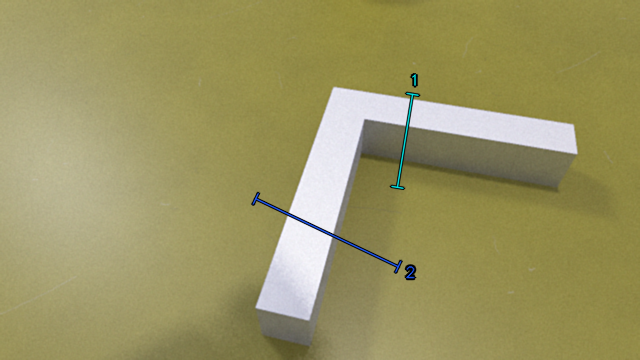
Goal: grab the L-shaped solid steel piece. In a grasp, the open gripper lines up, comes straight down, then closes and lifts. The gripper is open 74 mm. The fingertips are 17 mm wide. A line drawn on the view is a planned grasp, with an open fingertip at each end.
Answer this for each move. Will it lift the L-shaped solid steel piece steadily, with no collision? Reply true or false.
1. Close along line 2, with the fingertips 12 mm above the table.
false
